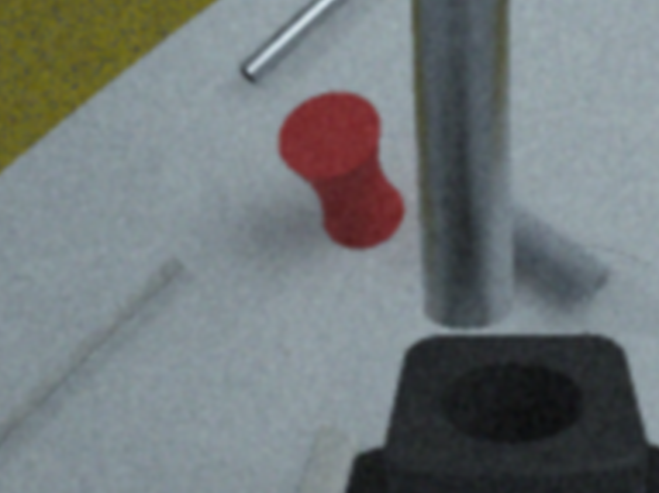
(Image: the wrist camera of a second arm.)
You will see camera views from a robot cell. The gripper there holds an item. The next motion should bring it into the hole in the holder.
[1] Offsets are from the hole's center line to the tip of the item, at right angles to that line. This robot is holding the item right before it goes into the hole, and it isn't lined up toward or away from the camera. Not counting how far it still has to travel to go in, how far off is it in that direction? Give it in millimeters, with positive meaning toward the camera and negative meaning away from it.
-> -1.5 mm
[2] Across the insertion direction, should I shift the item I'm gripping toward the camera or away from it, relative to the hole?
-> I should shift it toward the camera.
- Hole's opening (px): [512, 400]
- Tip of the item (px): [467, 307]
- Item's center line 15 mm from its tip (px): [463, 166]
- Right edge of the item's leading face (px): [512, 307]
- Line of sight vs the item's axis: 61 degrees
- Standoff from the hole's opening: 10.5 mm
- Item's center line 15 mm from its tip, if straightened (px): [463, 166]
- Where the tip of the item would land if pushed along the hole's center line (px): [471, 393]
